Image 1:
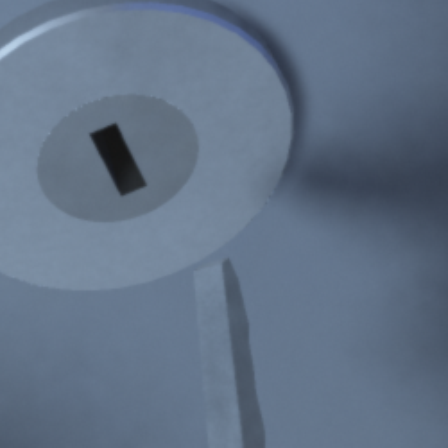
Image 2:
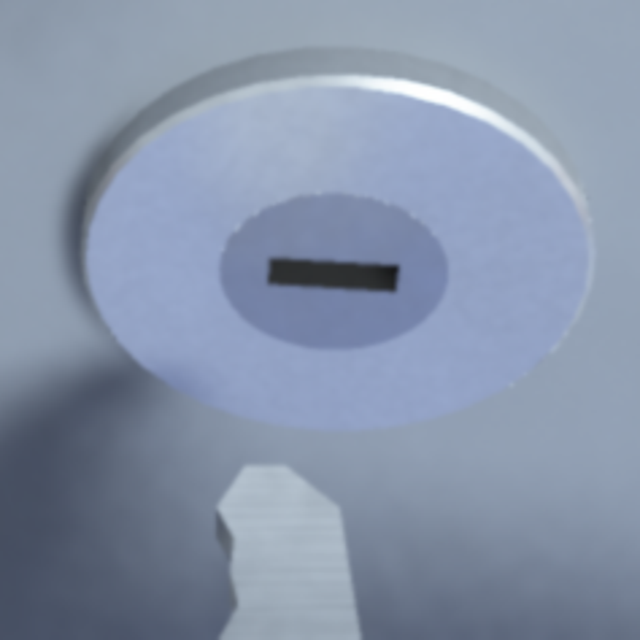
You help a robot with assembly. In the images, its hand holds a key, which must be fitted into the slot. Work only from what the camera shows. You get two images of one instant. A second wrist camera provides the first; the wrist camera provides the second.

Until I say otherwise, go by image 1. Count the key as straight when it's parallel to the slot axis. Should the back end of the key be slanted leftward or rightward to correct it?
It should be slanted rightward.
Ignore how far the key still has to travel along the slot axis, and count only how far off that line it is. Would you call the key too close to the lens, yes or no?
No
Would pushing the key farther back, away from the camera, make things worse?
Yes
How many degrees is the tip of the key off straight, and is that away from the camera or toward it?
4°, away from the camera
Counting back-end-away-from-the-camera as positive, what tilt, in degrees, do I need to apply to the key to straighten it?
4 degrees
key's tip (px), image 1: x=219, y=271
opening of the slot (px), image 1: x=118, y=159
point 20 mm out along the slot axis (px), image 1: x=176, y=361
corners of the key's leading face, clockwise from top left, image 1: x=201, y=264, x=228, y=257, x=237, y=278, x=211, y=285
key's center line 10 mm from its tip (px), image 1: x=232, y=383
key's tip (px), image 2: x=264, y=479
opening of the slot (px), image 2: x=332, y=274
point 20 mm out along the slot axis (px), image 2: x=342, y=582
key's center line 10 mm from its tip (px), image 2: x=281, y=630
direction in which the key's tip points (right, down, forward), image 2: [0.00, -0.47, 0.88]
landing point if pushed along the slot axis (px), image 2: x=266, y=321
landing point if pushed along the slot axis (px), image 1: x=183, y=169
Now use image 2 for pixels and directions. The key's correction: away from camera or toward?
Toward the camera.
